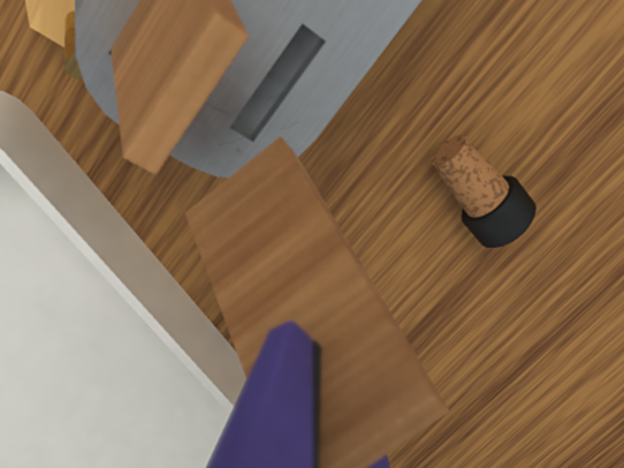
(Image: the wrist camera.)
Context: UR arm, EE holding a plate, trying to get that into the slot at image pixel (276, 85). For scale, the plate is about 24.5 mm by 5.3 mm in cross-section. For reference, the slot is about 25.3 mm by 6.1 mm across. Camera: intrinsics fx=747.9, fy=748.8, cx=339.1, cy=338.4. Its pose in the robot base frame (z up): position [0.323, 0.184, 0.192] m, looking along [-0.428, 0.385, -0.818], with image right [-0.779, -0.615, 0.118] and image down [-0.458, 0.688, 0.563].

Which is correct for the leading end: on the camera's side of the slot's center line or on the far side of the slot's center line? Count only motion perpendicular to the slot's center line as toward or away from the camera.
Far side
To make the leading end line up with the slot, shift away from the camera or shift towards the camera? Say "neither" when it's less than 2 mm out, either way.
Towards
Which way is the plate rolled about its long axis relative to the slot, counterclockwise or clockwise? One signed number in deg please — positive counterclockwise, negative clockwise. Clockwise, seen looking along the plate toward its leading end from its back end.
-17
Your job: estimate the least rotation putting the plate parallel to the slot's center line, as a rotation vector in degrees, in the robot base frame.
[0, 7, 0]
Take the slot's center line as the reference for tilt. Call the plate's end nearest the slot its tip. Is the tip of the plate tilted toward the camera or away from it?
toward
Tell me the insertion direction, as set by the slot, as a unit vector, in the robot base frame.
[0.19, 0.00, -0.98]
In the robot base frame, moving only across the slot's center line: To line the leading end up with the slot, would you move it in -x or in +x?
+x
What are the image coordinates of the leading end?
(239, 182)
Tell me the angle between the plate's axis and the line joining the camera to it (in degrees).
36°
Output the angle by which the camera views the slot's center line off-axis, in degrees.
25°
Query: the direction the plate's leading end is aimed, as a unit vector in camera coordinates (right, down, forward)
[-0.35, -0.68, 0.65]
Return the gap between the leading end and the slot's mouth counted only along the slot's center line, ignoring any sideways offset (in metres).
0.0119 m
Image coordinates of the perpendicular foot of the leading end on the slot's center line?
(289, 110)
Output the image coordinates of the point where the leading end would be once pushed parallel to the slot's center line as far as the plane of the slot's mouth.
(230, 155)
